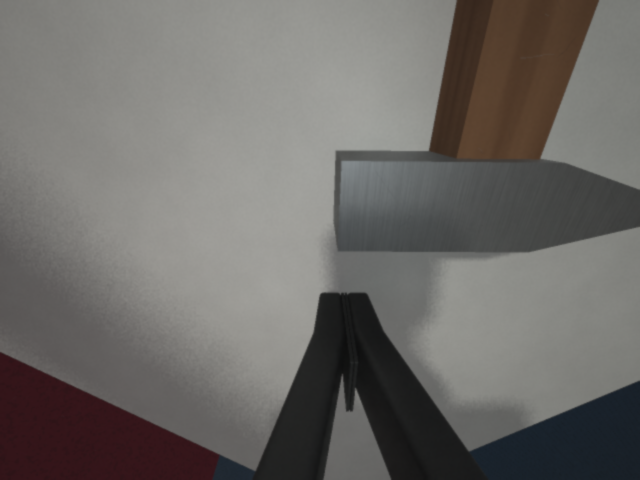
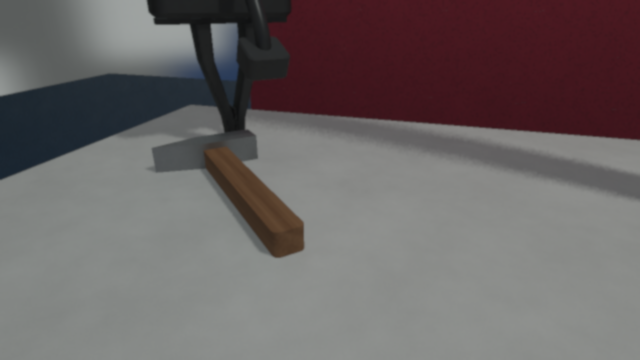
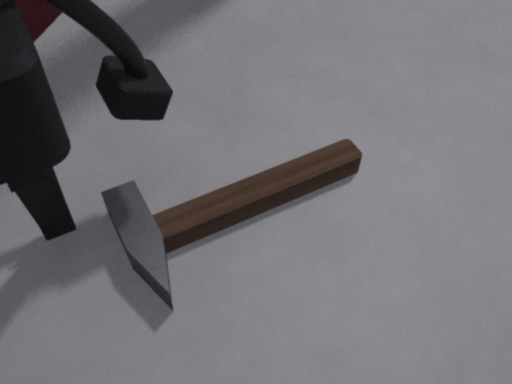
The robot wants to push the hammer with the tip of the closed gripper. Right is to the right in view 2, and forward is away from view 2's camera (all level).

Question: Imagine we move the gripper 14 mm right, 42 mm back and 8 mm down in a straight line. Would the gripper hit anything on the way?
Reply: Yes
